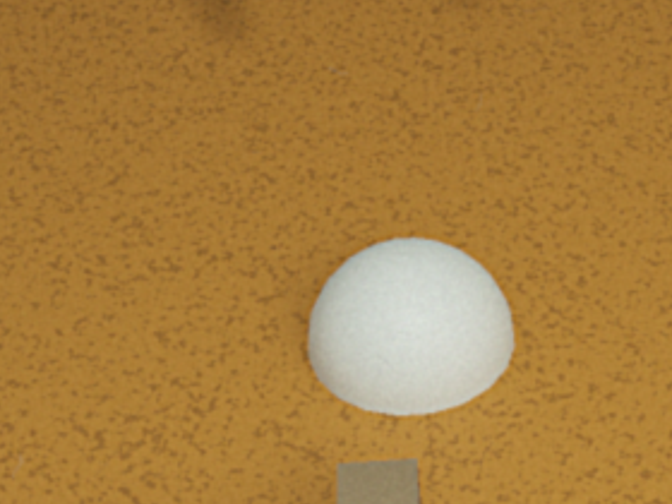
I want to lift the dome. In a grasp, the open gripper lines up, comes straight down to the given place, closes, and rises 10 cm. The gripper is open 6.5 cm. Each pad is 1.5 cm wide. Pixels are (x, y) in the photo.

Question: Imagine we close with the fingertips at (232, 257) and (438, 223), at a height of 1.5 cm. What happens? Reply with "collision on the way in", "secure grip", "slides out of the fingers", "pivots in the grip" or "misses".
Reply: misses
